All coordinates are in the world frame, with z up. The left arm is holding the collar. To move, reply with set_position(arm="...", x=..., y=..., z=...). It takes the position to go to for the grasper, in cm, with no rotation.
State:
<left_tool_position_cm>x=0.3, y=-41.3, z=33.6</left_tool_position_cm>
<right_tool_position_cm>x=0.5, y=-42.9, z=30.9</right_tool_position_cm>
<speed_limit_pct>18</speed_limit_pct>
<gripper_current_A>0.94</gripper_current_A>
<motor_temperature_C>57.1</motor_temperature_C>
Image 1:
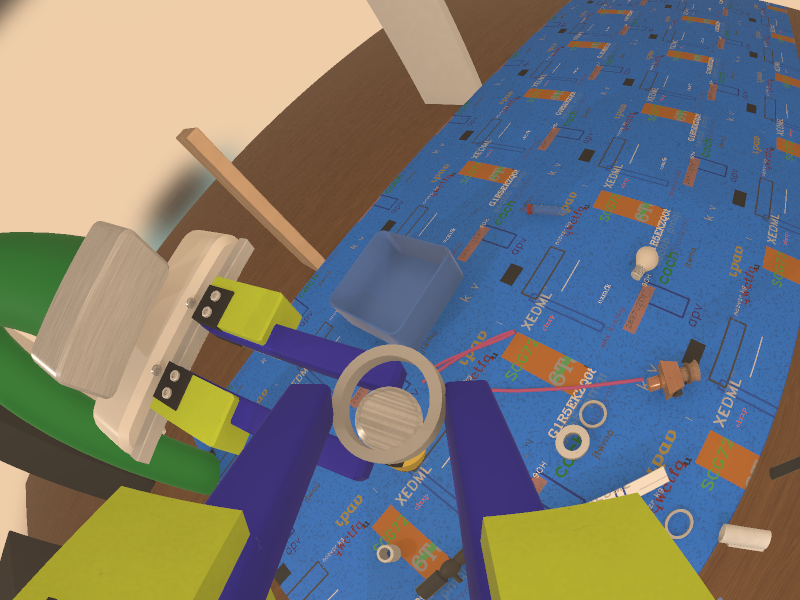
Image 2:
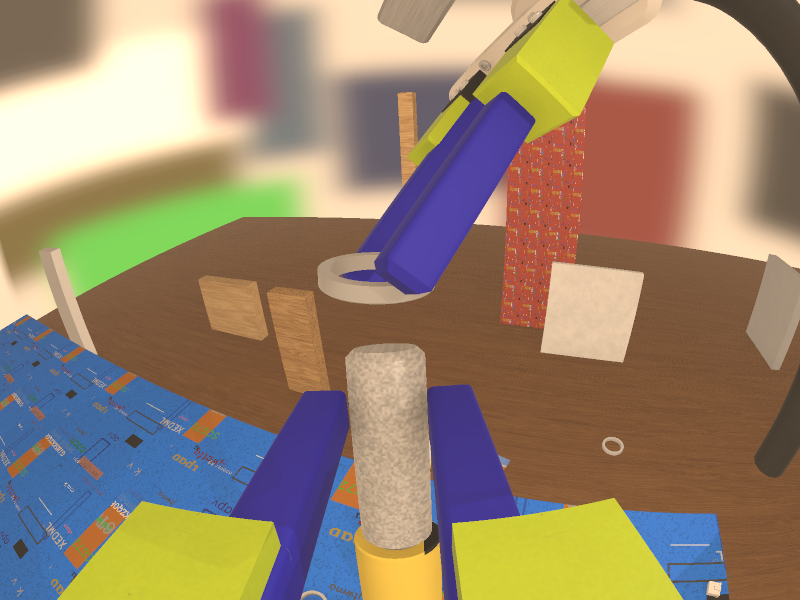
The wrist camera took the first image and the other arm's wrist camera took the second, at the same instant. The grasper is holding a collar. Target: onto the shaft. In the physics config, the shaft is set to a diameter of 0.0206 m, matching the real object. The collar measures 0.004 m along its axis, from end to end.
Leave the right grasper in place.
set_position(arm="right", x=0.5, y=-42.9, z=30.9)
